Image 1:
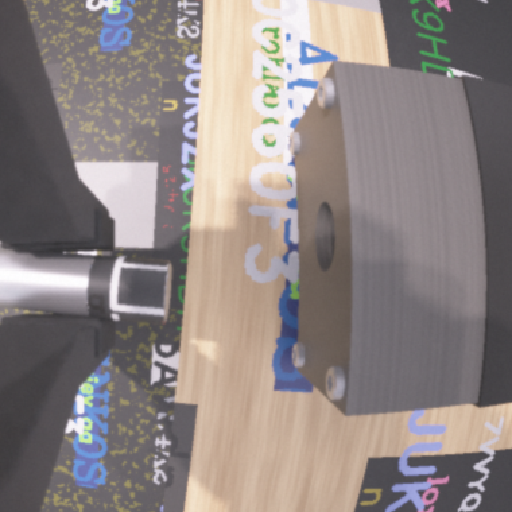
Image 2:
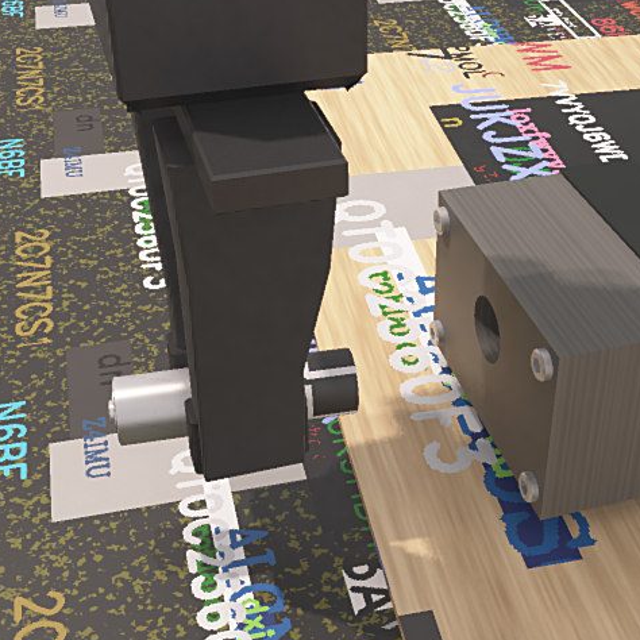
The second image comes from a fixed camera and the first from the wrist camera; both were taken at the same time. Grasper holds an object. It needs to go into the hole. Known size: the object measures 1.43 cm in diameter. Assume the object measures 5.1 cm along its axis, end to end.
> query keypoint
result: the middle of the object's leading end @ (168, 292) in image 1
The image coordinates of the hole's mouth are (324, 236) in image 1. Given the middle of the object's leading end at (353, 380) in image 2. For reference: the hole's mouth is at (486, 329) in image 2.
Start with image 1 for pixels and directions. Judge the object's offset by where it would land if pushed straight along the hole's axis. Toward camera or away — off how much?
4 mm toward the camera.

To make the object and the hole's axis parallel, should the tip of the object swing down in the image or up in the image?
Up

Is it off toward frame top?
No
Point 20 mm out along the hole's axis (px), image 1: (240, 235)
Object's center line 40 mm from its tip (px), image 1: (4, 277)
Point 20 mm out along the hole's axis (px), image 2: (405, 344)
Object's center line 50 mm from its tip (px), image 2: (115, 411)
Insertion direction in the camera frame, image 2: [0.95, -0.16, 0.28]
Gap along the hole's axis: 36 mm
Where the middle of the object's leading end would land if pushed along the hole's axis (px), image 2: (508, 350)
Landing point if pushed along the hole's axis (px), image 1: (328, 292)

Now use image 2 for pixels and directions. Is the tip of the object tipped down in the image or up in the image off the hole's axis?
Down

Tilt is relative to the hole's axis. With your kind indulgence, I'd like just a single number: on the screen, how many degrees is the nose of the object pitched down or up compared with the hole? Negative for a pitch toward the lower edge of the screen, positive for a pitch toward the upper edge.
-3°
